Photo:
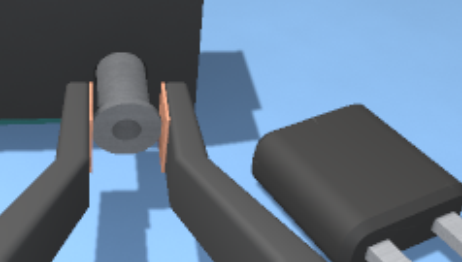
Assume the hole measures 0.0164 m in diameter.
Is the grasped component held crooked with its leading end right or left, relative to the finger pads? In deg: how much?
Left, 2°
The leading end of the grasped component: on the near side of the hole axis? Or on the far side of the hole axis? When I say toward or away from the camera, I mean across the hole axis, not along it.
Near side
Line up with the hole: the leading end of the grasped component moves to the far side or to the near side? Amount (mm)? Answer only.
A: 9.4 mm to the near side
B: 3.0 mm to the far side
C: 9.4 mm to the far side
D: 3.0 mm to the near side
B
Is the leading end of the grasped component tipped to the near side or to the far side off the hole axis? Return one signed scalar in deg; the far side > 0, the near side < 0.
-5
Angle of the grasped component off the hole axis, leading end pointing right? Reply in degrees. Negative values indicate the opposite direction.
-2
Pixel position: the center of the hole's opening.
(120, 75)
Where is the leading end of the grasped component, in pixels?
(120, 71)
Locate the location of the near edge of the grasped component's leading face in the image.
(119, 52)
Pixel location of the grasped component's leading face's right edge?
(144, 69)
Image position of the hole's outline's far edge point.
(122, 96)
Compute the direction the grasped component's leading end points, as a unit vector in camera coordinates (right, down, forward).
[-0.03, -0.66, 0.75]
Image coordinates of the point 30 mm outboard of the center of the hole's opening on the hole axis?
(125, 142)
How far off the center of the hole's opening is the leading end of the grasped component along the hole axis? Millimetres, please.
2.2 mm
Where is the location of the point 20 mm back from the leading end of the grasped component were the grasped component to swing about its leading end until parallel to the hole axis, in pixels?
(123, 114)
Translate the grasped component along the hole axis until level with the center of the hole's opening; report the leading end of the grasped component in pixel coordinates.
(120, 66)
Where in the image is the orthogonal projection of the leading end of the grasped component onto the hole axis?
(121, 79)
